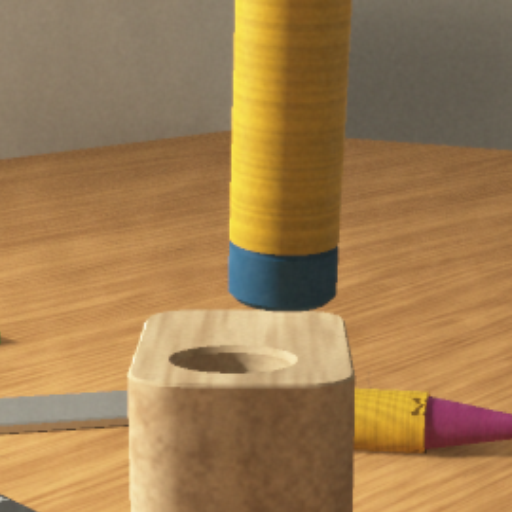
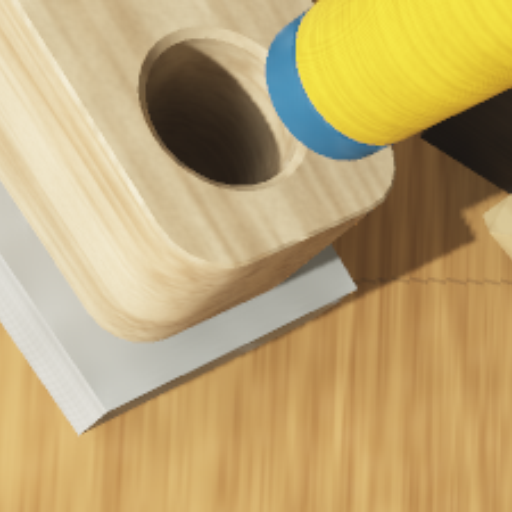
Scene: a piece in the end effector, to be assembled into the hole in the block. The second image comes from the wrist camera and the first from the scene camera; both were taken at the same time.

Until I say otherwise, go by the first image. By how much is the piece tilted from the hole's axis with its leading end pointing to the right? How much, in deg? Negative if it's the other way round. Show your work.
Leading end at (282, 296)
30 mm back along its center line: (290, 95)
If it were straight, that would be at (283, 91)
The difference has a component of 6.5 px to the right
At about 6.95 px/mm, that's 6.5 / 6.95 = 0.9 mm
Its top leans asin(0.9 / 30) = 2° that way, so its leading end points to the left
Final answer: -2

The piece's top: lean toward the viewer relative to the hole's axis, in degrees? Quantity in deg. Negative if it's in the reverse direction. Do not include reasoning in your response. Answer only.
8

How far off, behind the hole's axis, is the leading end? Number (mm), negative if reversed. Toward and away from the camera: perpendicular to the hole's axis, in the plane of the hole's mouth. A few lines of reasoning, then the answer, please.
The first image: leading end at (282, 296), hole at (233, 358)
The second image: leading end at (329, 92), hole at (227, 109)
Let g be the gap along the axis, d the offset away from the first image's camera, and s the offset to the right in the first image
s ≈ 7.4 mm
In the first image it looks 9.2 mm out along the axis: 0.98 g + 0.22 d = 9.2
In the second image it looks 7.4 mm across the axis (right is positive): -0.9 d + 0.44 s = 7.4
Solving: g = 10.4 mm, d = -4.6 mm
Final answer: -4.6

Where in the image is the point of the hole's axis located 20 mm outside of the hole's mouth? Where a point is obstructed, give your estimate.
(232, 228)

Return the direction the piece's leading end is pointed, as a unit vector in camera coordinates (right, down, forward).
[-0.04, 0.89, 0.45]

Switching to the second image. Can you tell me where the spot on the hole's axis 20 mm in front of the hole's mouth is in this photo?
(280, 38)

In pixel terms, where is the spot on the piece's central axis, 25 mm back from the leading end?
(439, 25)

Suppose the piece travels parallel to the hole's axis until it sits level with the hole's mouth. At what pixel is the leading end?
(299, 125)

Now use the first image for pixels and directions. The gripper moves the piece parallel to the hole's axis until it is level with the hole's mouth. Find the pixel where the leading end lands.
(281, 365)

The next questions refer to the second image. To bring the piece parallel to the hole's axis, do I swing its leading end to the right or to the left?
right

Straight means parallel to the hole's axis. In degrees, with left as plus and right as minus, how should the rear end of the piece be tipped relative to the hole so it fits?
+6°
